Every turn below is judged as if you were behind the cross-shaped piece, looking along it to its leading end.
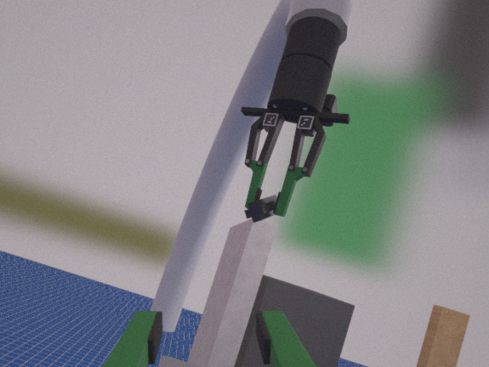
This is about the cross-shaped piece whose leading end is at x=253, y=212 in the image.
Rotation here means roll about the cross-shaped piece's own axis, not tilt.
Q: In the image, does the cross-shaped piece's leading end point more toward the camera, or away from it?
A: Toward
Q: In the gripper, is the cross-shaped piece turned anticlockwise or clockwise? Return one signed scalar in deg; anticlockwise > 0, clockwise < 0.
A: -28
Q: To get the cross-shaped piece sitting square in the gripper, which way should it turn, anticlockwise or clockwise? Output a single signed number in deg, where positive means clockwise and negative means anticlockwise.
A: -28
